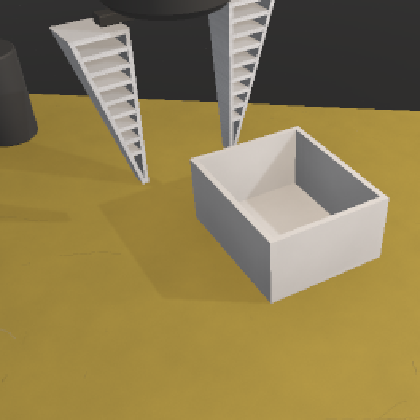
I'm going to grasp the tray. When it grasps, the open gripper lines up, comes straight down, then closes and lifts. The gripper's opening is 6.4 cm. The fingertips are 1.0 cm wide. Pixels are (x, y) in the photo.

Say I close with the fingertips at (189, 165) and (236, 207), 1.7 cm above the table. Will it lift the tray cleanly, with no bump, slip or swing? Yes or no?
Yes
